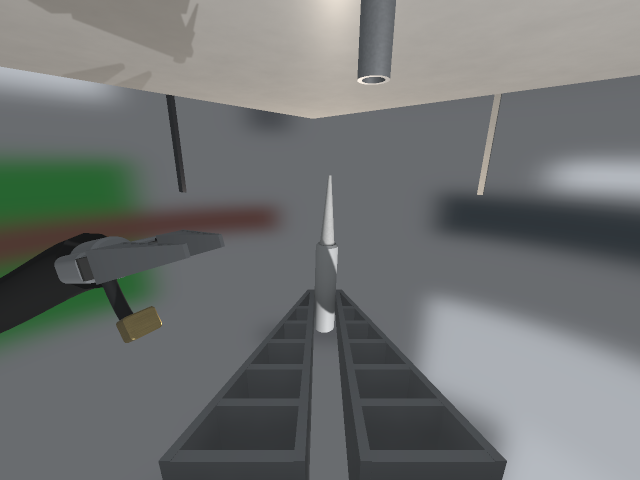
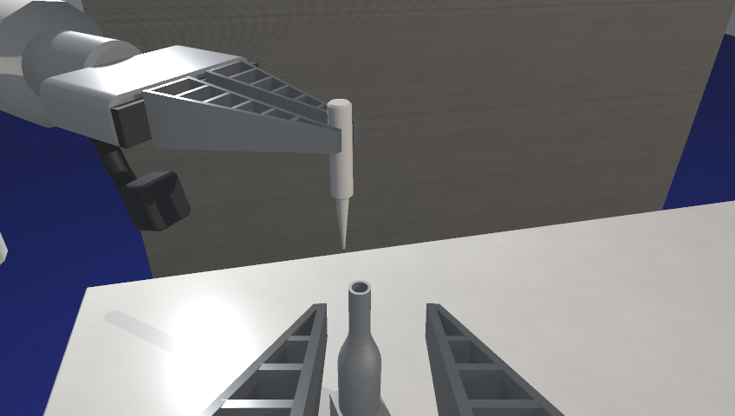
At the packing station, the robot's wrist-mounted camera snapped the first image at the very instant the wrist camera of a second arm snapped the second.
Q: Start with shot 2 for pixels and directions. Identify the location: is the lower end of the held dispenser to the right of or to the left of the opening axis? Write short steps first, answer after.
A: Tip at (343, 248), opening at (359, 287)
Gap along the axis ≈ 38.0 mm
Pushed straight in, it lands at (344, 304)
Its miss has a component of 15.3 px to the left
Scale that way ≈ 1.77 px/mm
Offset = 15.3 / 1.77 = 8.6 mm
Final answer: Left
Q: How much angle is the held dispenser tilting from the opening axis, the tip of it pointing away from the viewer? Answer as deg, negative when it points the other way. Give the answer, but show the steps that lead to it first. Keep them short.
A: If it were straight, the held dispenser would be seen about 55° from end-on
It's seen about 54° from end-on
Its back end leans 55 - 54 = 1° toward the viewer, so its tip points away from the viewer
Final answer: 1
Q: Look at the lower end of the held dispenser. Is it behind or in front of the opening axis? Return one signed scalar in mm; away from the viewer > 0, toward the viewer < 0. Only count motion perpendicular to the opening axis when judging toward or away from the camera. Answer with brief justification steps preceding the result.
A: Shot 2: tip at (343, 248), opening at (359, 287)
Shot 1: tip at (329, 175), opening at (373, 80)
Let g be the gap along the axis, d the offset away from shot 2's camera, and s the offset to the right in shot 2
s ≈ -8.6 mm
In shot 2 it looks 19.8 mm out along the axis: 0.77 g + 0.64 d + 0.01 s = 19.8
In shot 1 it looks -16.7 mm across the axis (right is positive): 0.93 d + 0.37 s = -16.7
Solving: g = 37.9 mm, d = -14.5 mm
Final answer: -14.5
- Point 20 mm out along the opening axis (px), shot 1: (370, 132)
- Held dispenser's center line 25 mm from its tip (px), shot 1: (327, 229)
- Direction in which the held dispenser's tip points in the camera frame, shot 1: [0.03, -0.96, -0.28]
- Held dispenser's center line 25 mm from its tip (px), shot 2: (342, 207)
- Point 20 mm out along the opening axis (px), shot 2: (359, 259)
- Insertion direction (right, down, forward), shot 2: [-0.01, 0.86, 0.51]
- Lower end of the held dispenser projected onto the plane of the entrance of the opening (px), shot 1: (331, 79)
